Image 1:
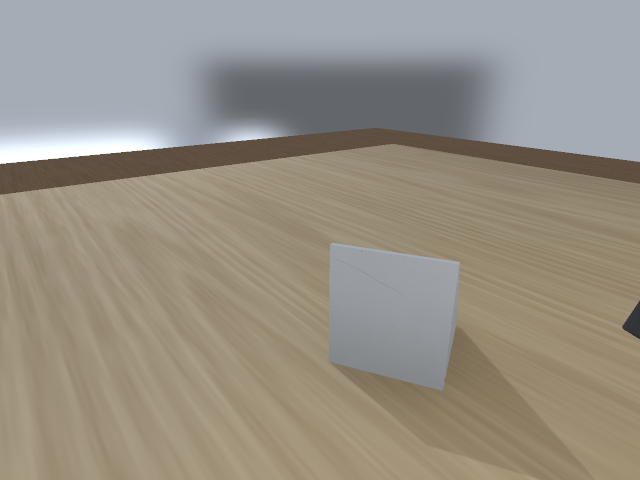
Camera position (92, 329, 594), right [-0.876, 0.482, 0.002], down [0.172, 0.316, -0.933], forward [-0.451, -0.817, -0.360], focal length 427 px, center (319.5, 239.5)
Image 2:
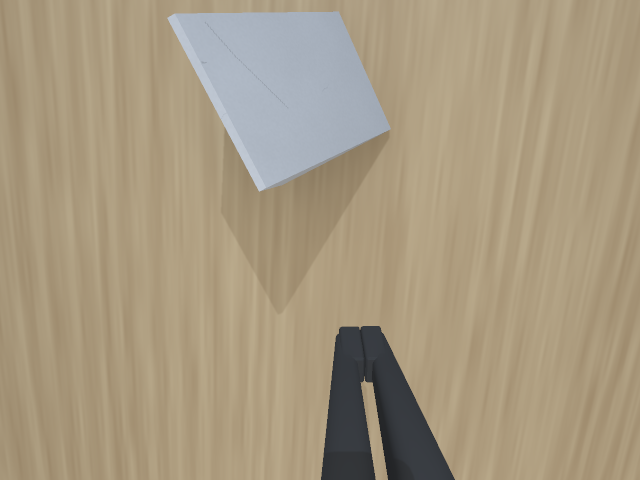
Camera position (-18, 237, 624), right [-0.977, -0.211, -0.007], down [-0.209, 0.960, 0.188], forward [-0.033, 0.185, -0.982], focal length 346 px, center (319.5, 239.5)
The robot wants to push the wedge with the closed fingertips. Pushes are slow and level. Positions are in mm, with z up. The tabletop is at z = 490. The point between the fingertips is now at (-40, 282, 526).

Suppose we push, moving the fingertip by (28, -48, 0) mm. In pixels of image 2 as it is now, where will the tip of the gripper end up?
(302, 159)

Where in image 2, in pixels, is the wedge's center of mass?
(288, 103)

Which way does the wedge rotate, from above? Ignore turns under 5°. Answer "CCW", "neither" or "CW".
neither

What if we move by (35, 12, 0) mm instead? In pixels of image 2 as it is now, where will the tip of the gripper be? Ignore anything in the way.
(240, 350)

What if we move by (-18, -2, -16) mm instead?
(406, 321)
